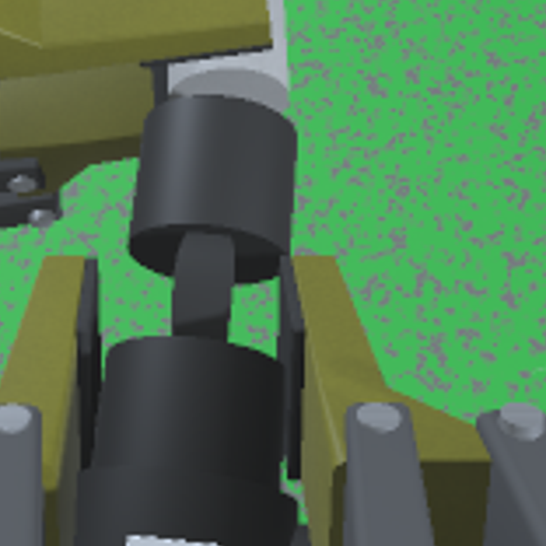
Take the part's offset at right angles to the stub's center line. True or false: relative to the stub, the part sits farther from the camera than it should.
False

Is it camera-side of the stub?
Yes.

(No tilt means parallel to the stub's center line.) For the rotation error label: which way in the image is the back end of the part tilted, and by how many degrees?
Left, 7°

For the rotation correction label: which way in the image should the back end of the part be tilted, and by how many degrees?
Right, 7°

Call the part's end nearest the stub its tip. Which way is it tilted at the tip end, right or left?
right

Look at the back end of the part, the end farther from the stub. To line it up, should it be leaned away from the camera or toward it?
Toward it

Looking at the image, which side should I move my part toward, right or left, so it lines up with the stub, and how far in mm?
Right, 1.3 mm
